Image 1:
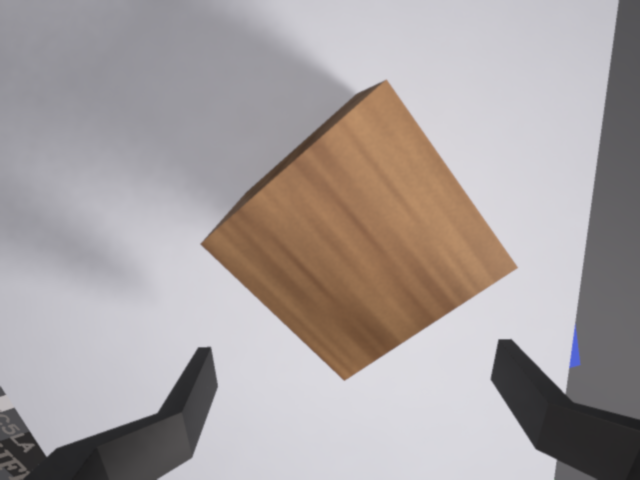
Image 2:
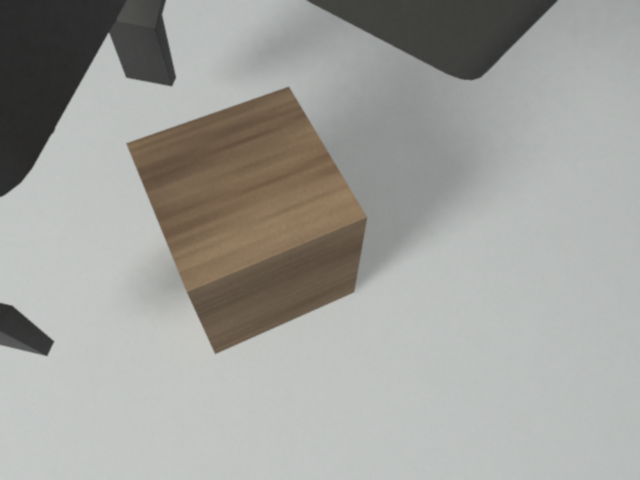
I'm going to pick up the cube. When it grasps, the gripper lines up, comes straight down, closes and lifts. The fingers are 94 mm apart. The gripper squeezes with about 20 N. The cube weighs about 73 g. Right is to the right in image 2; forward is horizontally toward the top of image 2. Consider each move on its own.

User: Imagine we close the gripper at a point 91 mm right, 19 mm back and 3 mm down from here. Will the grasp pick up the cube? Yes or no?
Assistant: No

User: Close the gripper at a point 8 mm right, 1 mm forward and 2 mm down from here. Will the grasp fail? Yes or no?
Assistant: Yes

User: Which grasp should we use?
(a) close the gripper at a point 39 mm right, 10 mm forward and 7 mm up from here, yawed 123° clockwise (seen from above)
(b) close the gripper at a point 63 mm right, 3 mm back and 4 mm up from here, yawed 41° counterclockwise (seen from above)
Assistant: (b)
